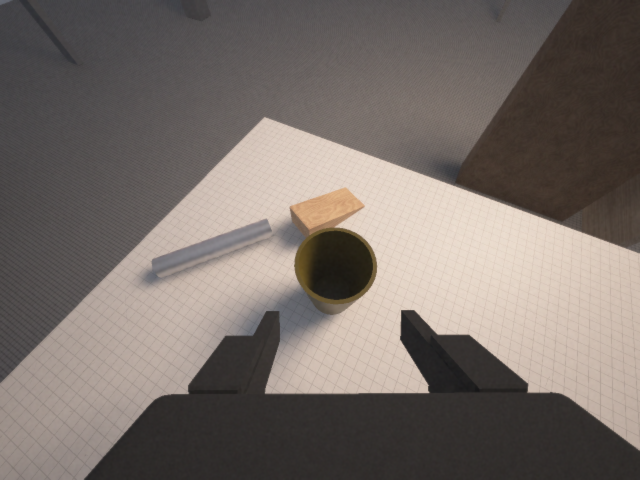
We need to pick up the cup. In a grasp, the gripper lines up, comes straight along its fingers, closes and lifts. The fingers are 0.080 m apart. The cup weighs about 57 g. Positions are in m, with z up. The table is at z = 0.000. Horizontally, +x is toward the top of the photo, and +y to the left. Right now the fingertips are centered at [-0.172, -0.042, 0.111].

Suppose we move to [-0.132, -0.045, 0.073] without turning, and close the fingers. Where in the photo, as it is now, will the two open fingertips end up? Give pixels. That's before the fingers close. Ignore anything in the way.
[293, 284] and [384, 284]

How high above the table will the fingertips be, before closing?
0.073 m

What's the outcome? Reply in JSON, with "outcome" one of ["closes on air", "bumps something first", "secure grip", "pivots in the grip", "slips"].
{"outcome": "secure grip"}
